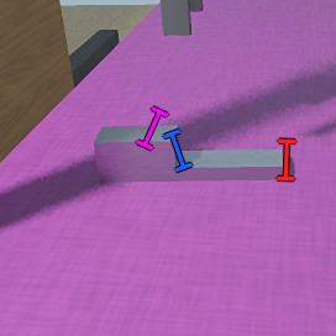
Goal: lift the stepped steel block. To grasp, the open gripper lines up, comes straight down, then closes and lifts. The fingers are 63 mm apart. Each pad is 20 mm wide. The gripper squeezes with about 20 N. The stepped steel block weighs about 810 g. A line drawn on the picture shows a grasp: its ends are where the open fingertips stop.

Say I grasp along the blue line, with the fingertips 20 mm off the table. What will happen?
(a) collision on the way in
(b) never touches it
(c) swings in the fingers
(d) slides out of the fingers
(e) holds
e
